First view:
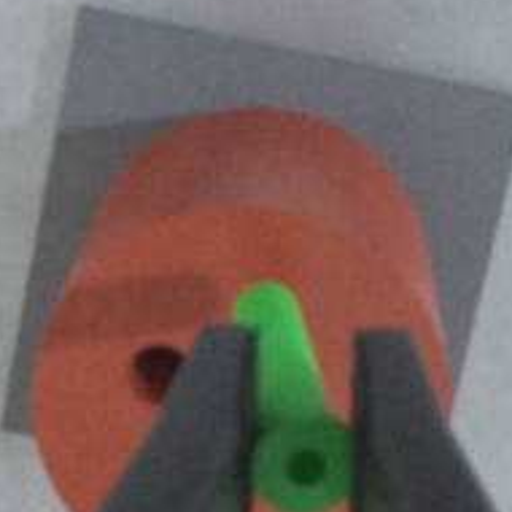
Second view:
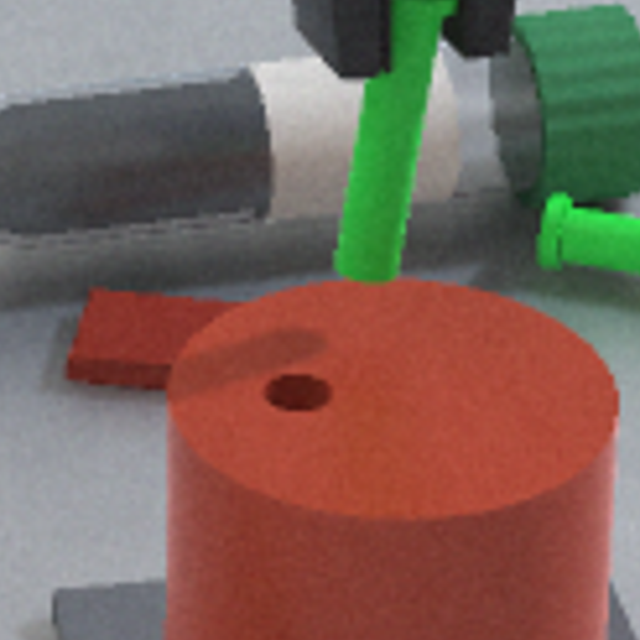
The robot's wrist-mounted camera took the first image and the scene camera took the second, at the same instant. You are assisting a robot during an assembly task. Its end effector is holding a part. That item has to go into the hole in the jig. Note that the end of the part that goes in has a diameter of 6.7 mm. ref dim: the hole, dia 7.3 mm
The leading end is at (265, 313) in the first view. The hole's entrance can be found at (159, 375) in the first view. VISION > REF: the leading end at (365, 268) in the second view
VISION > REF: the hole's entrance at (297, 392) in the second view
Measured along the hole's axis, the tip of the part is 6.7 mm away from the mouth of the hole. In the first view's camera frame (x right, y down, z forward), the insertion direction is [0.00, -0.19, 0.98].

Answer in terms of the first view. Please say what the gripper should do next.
Tilt the part's back end 7.9° left, pivoting on its leading end. Move the part 10.0 mm left and 12.0 mm farther from the camera. Then push it straight in.
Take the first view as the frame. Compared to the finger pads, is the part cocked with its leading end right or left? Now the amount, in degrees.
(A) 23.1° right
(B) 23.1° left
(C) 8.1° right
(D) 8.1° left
D
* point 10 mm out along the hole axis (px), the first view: (149, 417)
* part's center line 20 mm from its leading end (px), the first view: (287, 397)
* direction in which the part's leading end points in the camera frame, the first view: [-0.14, -0.18, 0.97]
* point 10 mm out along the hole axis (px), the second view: (299, 309)
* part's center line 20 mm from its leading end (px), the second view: (395, 98)
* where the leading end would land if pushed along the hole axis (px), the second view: (364, 323)
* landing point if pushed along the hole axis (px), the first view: (268, 289)
